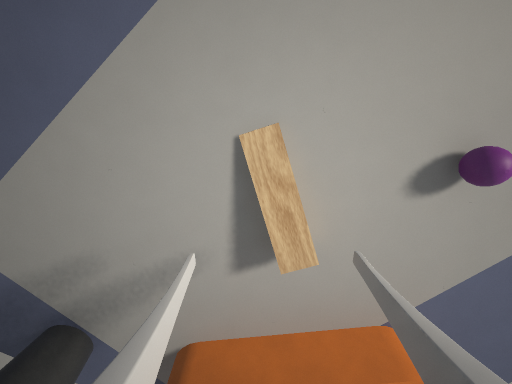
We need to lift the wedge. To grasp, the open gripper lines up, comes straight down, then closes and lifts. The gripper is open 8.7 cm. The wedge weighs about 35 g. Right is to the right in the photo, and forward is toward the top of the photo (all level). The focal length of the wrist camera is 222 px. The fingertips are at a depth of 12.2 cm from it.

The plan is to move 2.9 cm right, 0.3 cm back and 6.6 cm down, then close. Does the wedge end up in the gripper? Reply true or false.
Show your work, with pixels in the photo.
Open fingertips: [249, 213] and [353, 212]
Their height above the table: 0.8 cm
Way in: clear.
The fingers overlap it by 1.4 cm from their tips.
Width at the pads: 3.3 cm
Once gripped, the pads press on it about 10° from head-on.
Weight: about 35 g
Center of mass: [283, 215], 0.1 cm horizontally from the middle of where it's gripped
The pads can hold that.
Answer: true

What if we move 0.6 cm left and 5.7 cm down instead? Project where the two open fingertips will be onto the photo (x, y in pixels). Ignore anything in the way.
[205, 214] and [315, 212]

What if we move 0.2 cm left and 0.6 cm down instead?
[194, 252] and [345, 250]

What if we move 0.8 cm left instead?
[179, 258] and [338, 256]

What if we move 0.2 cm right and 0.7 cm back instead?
[199, 268] and [354, 266]
